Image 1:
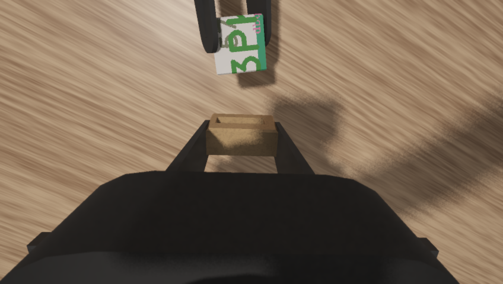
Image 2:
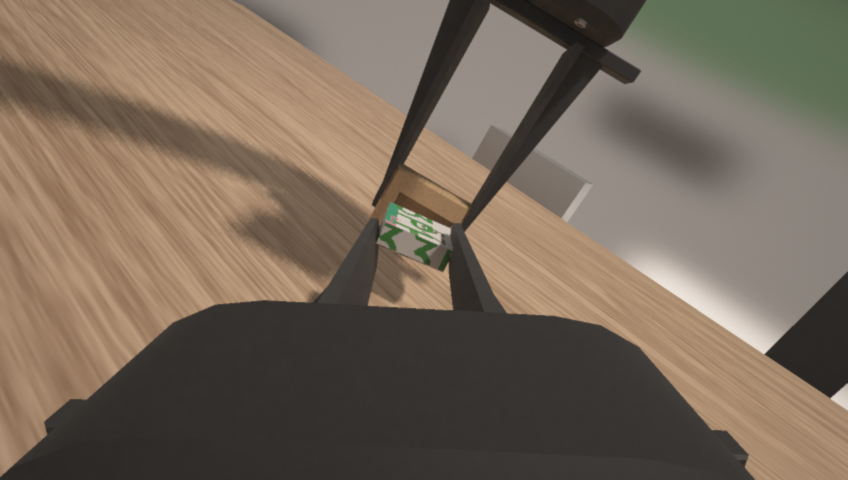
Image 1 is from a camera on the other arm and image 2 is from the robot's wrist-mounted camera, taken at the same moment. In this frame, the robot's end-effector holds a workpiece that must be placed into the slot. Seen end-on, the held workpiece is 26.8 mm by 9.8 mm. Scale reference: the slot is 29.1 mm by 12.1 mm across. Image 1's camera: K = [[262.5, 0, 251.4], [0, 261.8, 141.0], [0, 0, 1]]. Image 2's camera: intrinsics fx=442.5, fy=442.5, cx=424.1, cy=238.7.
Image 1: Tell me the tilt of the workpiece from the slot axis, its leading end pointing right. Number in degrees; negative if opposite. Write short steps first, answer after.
Leading end at (241,71)
20 mm back along its center line: (237,32)
If it were straight, that would be at (242,32)
The difference has a component of 5.0 px left
At about 1.91 px/mm, that's 5.0 / 1.91 = 2.6 mm
Its back end leans asin(2.6 / 20) = 7° that way, so its leading end points right
So: 7
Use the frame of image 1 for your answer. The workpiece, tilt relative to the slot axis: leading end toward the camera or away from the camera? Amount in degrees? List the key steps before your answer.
If it were straight, the workpiece would be seen about 82° from end-on
It's seen about 83° from end-on
Its back end leans 83 - 82 = 1° away from the camera, so its leading end points toward the camera
So: Toward, 1°
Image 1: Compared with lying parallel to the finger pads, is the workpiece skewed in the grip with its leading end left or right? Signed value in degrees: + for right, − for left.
0
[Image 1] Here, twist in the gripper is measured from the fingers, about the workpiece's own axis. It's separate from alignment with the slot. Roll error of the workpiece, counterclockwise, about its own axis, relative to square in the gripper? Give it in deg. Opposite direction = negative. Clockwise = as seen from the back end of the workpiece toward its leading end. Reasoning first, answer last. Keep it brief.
Across its leading end, its midline runs from (218,74) to (263,69)
Square in the fingers, that would run from (220,75) to (261,68)
So it's rolled about 21° clockwise
So: -21
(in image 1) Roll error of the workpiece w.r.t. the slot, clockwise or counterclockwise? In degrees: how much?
Counterclockwise, 5°
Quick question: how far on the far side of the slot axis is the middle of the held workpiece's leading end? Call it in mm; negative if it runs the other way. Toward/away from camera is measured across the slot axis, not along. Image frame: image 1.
-2.9
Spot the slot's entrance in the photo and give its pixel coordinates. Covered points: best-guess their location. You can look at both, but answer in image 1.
(240,120)
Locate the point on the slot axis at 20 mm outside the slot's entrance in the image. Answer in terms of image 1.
(241,87)
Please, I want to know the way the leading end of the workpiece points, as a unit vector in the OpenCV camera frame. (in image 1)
[0.09, 0.92, 0.37]
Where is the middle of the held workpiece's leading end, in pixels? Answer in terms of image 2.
(415,225)
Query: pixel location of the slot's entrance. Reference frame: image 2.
(420,218)
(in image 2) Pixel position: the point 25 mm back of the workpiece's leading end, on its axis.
(414,244)
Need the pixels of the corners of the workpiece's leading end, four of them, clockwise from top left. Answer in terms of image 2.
(391,203), (447,228), (439,246), (383,222)
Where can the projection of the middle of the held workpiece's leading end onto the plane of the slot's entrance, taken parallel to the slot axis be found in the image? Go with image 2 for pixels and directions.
(423,213)
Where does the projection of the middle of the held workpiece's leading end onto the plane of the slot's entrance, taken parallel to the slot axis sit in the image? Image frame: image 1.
(240,121)
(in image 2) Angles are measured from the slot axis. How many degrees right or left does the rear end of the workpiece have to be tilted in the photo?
6° left.
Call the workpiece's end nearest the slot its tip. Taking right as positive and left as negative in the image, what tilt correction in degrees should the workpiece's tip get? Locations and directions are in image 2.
6°
